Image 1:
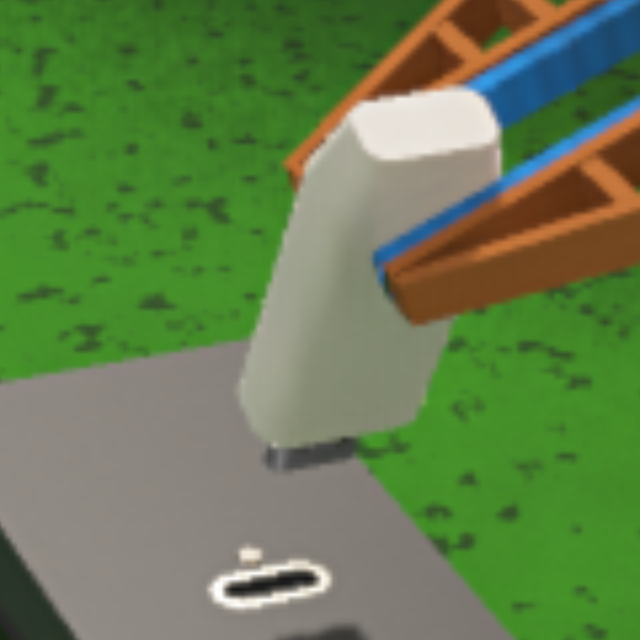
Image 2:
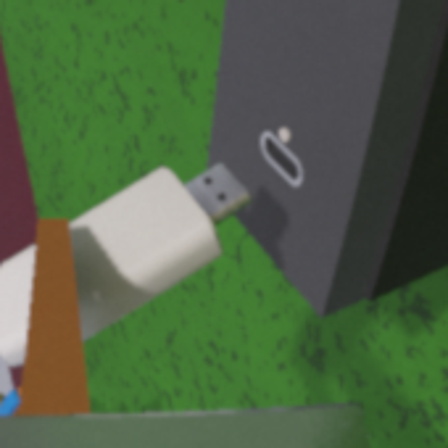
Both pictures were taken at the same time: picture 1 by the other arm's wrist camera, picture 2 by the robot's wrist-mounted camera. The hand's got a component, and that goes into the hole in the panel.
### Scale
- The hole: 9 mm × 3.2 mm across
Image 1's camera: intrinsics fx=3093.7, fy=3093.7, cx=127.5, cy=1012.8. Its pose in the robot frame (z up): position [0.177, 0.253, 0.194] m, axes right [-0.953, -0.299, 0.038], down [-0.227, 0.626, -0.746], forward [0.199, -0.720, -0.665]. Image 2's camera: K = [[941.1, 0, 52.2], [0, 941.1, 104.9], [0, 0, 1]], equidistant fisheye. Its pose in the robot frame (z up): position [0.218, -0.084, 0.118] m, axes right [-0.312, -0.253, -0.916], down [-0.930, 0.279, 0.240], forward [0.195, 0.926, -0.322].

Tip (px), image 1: (309, 456)
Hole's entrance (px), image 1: (270, 585)
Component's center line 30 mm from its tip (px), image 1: (394, 211)
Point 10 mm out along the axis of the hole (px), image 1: (279, 485)
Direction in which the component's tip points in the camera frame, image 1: [-0.17, 0.47, 0.87]
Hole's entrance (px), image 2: (281, 158)
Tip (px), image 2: (236, 181)
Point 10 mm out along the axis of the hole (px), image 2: (224, 177)
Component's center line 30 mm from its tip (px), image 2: (50, 297)
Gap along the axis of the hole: 11 mm
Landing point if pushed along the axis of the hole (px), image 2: (298, 161)
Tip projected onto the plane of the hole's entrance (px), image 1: (299, 562)
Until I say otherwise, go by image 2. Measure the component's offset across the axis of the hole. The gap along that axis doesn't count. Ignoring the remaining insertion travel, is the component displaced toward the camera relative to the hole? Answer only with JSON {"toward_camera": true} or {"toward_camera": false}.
{"toward_camera": true}
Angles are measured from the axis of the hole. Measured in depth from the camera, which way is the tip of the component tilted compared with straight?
Toward the camera
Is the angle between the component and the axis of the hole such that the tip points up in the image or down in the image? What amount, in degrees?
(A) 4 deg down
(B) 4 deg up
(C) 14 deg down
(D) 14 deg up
D
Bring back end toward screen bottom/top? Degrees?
Toward screen top, 14°
